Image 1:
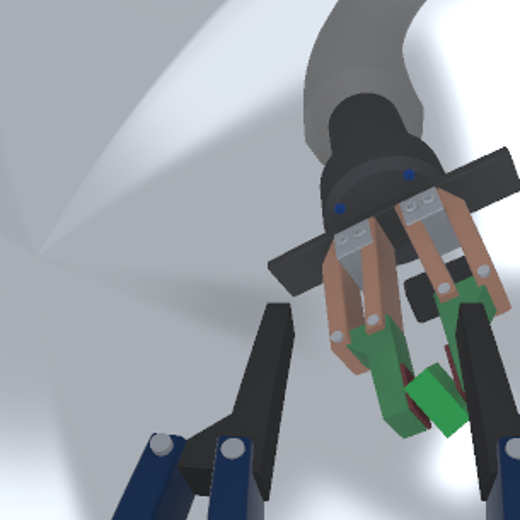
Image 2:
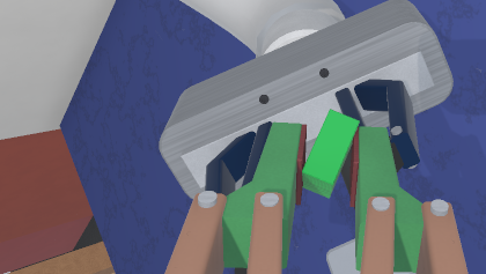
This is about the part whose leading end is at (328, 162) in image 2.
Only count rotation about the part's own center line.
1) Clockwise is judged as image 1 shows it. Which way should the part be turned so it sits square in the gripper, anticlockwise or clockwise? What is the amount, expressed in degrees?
20° clockwise
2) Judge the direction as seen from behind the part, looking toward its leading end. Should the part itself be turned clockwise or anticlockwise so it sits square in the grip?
anticlockwise
